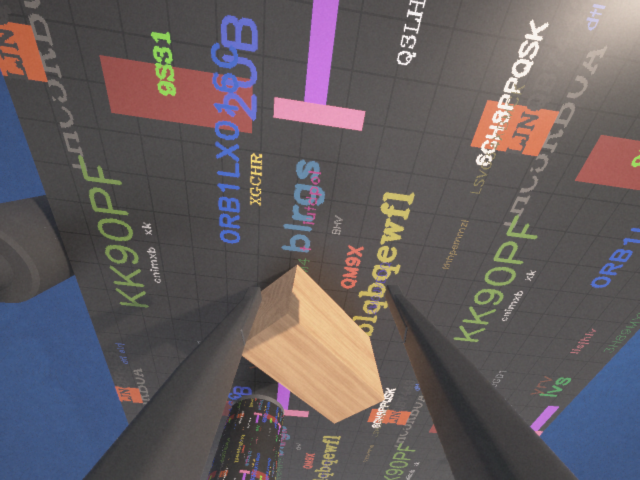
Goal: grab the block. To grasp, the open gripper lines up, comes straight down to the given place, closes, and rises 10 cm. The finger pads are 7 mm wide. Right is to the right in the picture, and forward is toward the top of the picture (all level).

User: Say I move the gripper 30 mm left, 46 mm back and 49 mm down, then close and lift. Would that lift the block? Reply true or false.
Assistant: false

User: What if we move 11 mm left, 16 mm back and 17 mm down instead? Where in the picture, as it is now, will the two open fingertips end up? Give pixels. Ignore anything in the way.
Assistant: (253, 296) and (358, 295)

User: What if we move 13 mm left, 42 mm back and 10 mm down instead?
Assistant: (252, 334) and (355, 332)
